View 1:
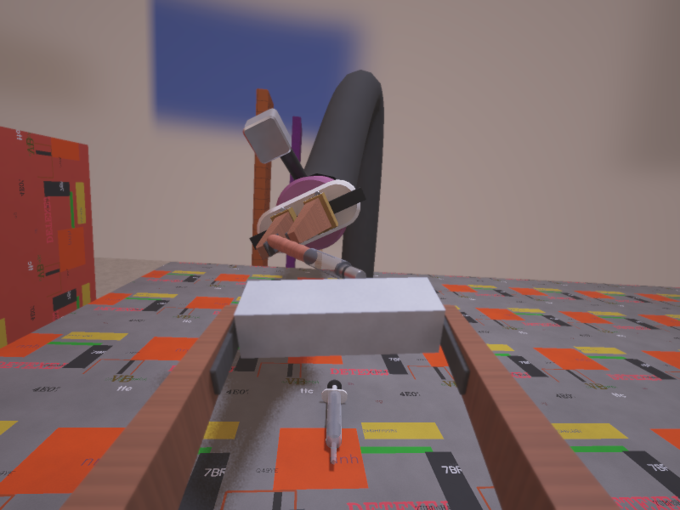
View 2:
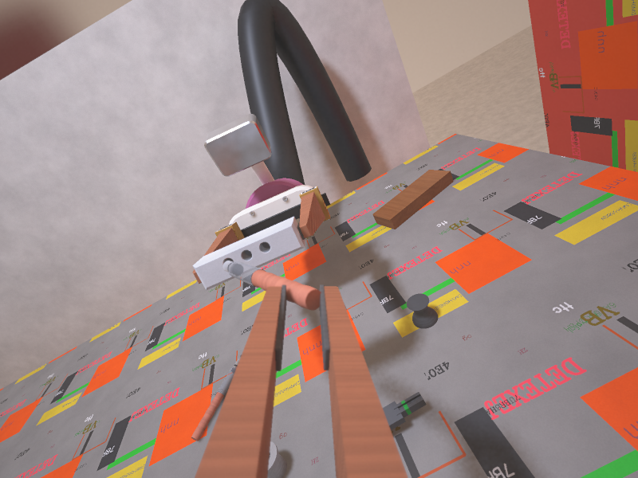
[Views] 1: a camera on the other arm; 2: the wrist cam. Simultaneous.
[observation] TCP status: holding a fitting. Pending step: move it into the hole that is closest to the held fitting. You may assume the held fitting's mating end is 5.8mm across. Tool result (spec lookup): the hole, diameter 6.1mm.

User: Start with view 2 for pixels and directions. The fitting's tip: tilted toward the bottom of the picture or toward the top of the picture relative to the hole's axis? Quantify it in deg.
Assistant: 5.4° down
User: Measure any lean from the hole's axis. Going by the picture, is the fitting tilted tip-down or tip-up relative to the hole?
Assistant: tip-down
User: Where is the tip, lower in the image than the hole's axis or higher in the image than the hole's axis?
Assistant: higher
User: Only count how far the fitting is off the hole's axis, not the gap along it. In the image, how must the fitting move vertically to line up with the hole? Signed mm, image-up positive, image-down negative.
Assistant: -1.5 mm
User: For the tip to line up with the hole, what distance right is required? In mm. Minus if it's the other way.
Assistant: -2.1
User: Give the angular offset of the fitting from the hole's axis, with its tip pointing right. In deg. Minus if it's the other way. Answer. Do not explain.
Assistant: -34.2
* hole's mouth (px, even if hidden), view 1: (370, 292)
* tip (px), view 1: (360, 278)
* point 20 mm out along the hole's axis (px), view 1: (364, 267)
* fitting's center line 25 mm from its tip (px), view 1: (325, 262)
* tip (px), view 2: (228, 265)
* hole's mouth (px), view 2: (228, 263)
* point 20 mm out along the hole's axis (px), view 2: (219, 274)
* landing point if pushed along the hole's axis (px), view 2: (232, 260)
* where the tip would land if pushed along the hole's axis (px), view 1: (363, 291)
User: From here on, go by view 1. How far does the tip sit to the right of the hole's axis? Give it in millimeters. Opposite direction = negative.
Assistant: -2.4
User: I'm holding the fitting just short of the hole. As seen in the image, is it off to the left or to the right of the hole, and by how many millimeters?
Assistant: To the left, 2.4 mm
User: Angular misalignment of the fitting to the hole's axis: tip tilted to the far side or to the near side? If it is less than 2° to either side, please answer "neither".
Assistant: neither
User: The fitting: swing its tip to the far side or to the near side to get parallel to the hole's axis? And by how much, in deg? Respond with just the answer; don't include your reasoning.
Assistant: 1.3° to the far side
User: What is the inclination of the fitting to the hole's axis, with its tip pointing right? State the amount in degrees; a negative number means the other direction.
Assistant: 34.7
